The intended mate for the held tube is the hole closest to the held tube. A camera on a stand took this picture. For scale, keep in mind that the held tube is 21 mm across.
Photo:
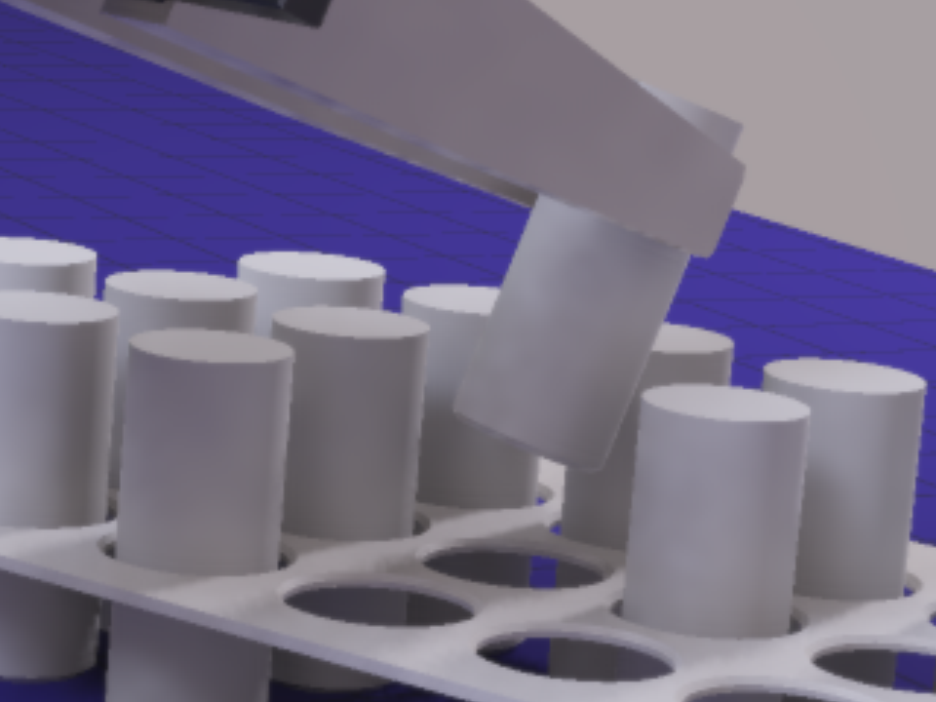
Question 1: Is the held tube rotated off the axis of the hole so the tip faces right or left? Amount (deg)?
17° left

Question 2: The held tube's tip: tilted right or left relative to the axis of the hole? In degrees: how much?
17° left

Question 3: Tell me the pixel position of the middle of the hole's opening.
(514, 562)

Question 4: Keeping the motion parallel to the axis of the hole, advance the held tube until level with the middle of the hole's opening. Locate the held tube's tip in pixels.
(514, 562)

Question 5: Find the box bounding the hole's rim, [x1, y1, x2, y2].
[422, 539, 606, 587]

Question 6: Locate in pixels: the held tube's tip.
(524, 444)

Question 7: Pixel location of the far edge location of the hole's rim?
(516, 540)

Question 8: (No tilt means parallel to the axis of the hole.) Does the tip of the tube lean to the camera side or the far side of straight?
It leans to the camera side, by 8°.

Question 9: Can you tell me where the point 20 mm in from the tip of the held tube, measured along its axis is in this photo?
(583, 301)

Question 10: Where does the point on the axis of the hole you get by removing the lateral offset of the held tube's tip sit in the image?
(524, 444)

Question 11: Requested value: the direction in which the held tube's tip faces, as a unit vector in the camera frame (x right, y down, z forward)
[-0.38, 0.92, 0.08]

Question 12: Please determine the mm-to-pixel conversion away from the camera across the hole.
1.9

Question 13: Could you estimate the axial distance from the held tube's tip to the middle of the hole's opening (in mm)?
15.7
